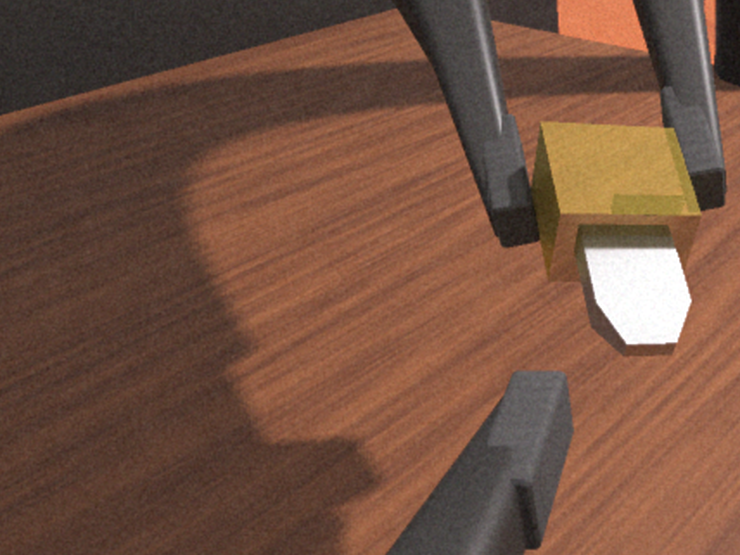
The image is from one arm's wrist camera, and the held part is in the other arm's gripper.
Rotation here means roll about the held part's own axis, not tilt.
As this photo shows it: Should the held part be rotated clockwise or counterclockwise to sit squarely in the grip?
Counterclockwise
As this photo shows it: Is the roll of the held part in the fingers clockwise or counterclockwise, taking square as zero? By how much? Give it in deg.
Clockwise, 17°
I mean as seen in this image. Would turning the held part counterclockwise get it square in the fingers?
Yes
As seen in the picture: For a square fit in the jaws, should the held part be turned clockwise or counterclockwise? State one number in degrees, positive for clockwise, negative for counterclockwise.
-17
